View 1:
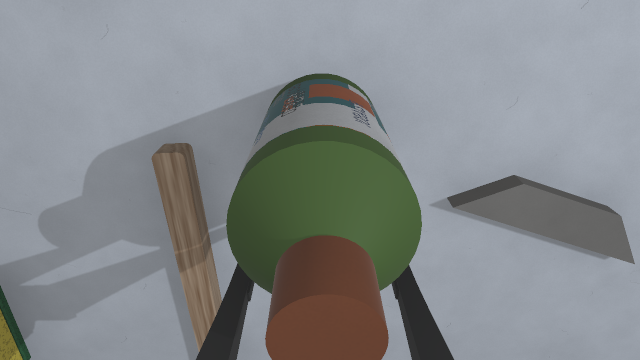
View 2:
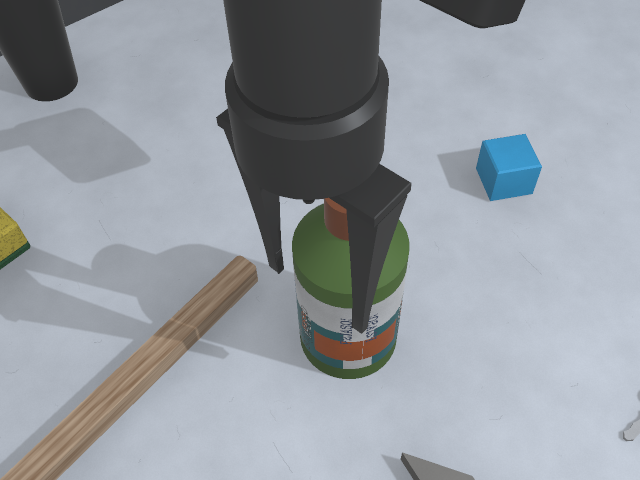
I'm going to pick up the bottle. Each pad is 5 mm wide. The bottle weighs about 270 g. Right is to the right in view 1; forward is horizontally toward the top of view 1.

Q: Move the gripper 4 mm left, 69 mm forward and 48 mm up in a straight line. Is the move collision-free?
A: No
